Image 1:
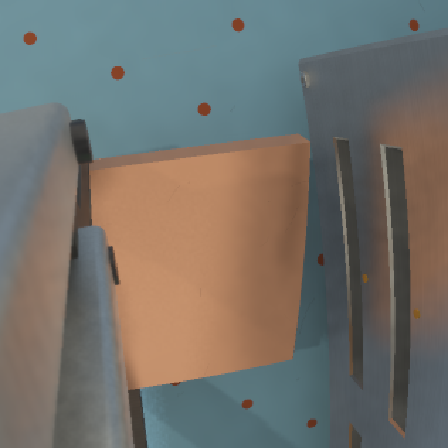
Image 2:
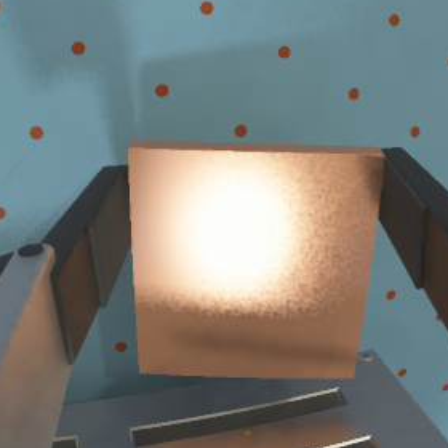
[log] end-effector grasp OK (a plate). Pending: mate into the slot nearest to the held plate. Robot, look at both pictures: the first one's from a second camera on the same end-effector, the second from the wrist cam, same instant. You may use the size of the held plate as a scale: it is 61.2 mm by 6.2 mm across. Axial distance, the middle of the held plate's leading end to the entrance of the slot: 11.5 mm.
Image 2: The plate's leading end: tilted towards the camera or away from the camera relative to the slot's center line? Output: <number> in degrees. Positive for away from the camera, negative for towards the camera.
3.2
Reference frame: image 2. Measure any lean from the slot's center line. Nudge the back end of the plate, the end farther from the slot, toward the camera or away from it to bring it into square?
Away from it
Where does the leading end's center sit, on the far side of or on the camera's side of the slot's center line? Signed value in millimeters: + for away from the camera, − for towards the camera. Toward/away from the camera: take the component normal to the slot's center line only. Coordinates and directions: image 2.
7.4
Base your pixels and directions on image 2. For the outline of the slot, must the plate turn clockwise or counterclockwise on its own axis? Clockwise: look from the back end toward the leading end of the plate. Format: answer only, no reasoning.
counterclockwise
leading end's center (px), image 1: (298, 256)
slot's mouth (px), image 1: (352, 269)
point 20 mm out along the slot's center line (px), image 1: (276, 287)
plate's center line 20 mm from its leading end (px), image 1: (222, 270)
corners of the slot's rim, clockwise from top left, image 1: (334, 139), (347, 141), (361, 387), (350, 374)
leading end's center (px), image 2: (246, 371)
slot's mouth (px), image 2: (241, 418)
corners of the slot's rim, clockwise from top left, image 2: (131, 429), (337, 389), (346, 403), (134, 445)
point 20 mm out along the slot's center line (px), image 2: (238, 362)
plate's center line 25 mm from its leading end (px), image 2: (250, 298)
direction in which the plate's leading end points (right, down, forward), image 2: [-0.01, 0.93, 0.36]
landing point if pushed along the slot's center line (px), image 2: (248, 402)
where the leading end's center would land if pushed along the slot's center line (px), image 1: (340, 247)
